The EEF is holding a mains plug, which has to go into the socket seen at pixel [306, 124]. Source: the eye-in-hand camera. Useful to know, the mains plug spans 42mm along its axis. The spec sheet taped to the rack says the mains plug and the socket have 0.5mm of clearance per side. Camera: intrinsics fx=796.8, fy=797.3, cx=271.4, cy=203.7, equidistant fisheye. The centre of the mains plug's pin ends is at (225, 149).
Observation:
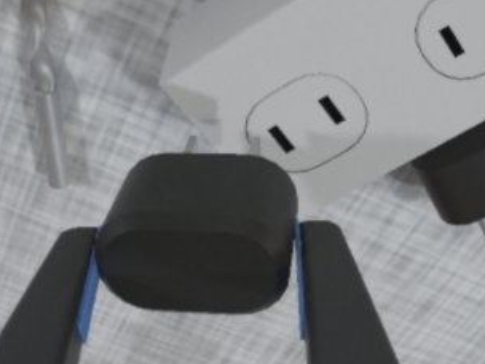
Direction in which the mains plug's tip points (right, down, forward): [0.09, -0.52, 0.85]
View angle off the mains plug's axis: 29°
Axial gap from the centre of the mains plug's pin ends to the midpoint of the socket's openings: 9 mm
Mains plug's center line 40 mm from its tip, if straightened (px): (211, 283)
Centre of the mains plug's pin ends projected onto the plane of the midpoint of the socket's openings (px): (228, 126)
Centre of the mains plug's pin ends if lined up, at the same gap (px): (307, 147)
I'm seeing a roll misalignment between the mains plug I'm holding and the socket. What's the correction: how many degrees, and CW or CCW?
33° CCW
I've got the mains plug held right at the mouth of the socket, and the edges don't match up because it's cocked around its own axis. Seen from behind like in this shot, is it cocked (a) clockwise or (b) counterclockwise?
a
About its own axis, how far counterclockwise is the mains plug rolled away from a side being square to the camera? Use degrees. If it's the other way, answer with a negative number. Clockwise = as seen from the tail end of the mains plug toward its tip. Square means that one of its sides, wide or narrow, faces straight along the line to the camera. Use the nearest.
18
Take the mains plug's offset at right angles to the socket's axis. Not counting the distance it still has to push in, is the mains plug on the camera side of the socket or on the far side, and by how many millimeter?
On the far side, 1 mm.
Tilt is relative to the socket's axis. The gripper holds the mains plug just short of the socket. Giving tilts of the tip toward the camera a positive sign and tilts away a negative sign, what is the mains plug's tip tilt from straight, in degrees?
-5°
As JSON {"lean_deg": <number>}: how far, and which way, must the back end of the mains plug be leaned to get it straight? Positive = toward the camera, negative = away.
{"lean_deg": -5}
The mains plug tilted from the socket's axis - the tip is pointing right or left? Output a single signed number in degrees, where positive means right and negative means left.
5
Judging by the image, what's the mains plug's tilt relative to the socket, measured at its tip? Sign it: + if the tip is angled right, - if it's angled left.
5°
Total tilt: 7°
